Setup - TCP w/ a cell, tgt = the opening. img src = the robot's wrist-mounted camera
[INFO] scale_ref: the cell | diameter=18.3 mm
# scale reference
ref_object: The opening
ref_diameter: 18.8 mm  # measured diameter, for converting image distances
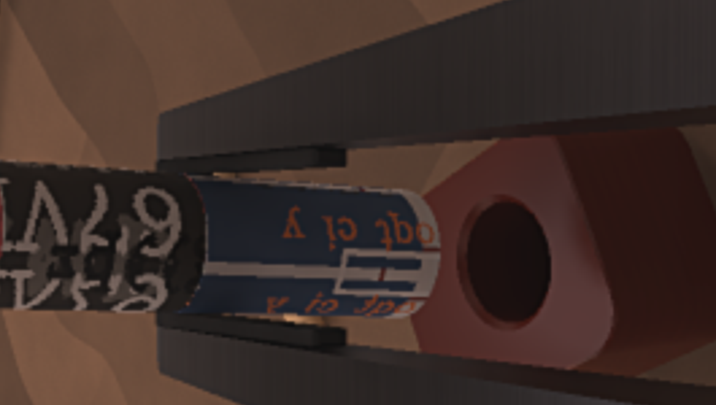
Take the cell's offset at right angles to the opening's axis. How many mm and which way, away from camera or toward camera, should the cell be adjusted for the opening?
4 mm away from the camera.
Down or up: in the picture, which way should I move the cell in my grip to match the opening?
down
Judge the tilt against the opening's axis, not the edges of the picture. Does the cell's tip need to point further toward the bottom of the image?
No
